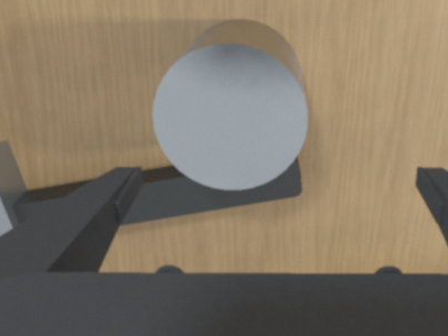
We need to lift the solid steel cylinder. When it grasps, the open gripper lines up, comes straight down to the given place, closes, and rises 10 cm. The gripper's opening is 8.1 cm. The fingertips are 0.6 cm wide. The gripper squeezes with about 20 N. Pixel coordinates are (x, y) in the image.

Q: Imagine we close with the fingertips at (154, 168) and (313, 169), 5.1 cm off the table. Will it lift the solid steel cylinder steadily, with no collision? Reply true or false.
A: false
